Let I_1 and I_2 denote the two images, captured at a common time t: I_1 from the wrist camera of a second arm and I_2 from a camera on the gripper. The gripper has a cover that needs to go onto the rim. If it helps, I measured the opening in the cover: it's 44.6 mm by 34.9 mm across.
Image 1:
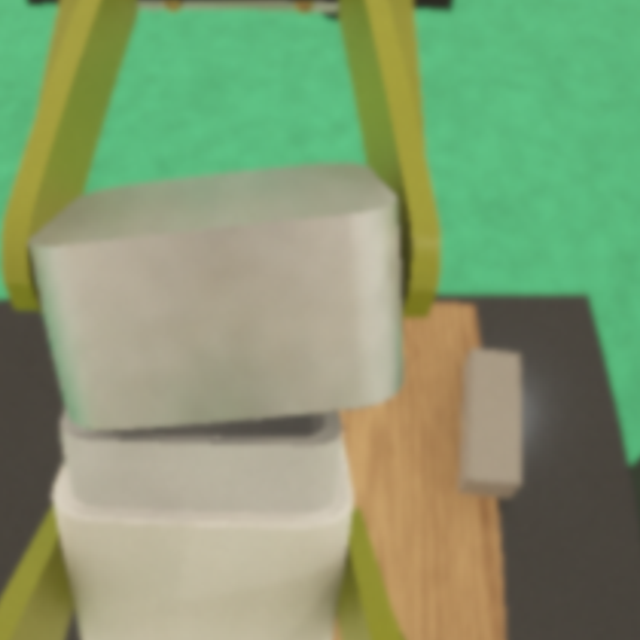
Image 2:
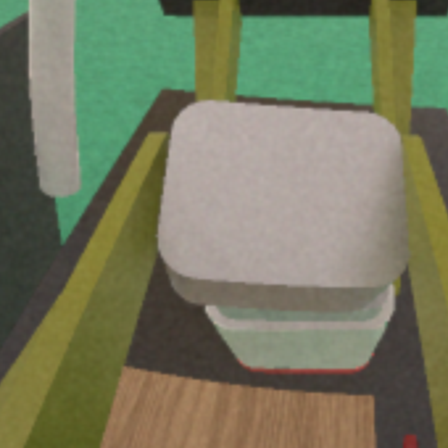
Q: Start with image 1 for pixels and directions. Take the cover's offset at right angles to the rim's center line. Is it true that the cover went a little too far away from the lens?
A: No
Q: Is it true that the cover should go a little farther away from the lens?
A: Yes
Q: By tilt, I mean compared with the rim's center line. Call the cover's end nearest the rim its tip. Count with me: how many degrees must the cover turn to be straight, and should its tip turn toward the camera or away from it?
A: 4 degrees, away from the camera.
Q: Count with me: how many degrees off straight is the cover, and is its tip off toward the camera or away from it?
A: 4 degrees, toward the camera.
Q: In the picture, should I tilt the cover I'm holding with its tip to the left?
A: Yes
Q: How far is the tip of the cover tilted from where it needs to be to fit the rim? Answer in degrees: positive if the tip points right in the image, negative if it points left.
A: +7°
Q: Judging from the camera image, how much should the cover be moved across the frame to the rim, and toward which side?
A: 4.9 mm toward the left
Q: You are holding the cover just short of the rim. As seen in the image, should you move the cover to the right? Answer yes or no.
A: No
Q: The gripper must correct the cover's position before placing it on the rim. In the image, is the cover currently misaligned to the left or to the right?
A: To the right
